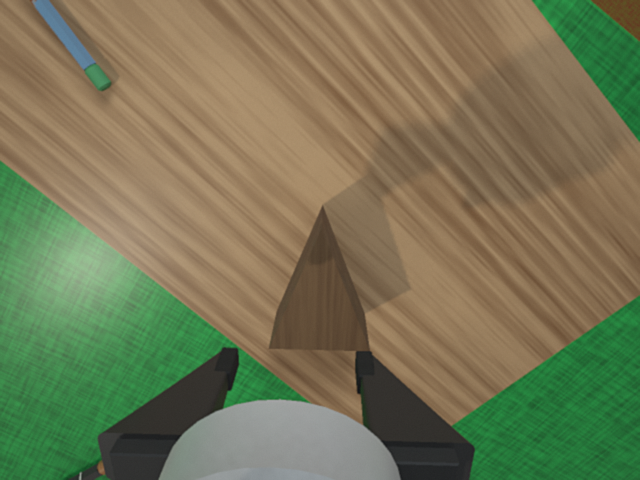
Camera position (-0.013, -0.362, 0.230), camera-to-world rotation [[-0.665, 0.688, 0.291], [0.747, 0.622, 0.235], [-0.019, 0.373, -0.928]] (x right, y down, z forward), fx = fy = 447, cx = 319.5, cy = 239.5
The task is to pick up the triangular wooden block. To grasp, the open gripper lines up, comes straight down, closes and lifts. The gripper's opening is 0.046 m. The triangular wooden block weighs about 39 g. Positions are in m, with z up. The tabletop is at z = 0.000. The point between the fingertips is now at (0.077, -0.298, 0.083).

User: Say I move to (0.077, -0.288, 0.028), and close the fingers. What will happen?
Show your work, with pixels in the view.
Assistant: Open fingertips: (274, 301) and (362, 304)
Their height above the table: 0.028 m
Way in: clear.
The fingers overlap it by 0.009 m from their tips.
Width at the pads: 0.037 m
Once gripped, the pads press on it about 20° from head-on.
Weight: about 39 g
Center of mass: (320, 294), 0.001 m horizontally from the middle of where it's gripped
The pads can hold that.
Answer: It's held firmly, and lifts cleanly.
